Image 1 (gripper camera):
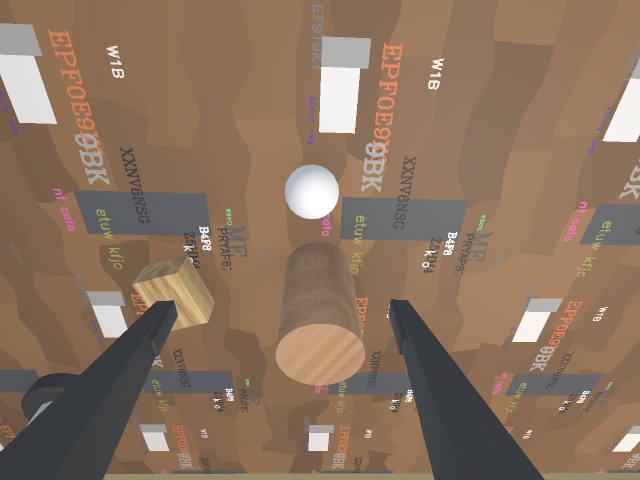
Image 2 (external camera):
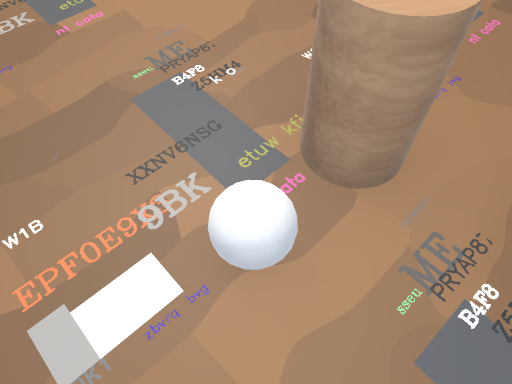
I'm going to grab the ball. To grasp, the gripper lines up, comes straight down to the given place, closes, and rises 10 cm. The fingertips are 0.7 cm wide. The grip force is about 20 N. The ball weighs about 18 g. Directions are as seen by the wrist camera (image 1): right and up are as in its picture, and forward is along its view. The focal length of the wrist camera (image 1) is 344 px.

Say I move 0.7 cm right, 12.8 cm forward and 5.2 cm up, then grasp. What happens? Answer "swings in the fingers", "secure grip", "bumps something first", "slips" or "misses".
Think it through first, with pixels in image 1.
Open fingertips: (261, 198) and (363, 198)
Their height above the table: 2.3 cm
Way in: clear.
The fingers overlap it by 1.6 cm from their tips.
Width at the pads: 3.6 cm
Once gripped, the pads press on it about 10° from head-on.
Weight: about 18 g
Center of mass: (311, 192), 0.3 cm horizontally from the middle of where it's gripped
The pads can hold that.
Answer: secure grip

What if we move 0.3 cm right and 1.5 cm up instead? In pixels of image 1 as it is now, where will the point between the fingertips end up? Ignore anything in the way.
(291, 263)

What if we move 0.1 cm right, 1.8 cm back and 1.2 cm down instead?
(278, 362)
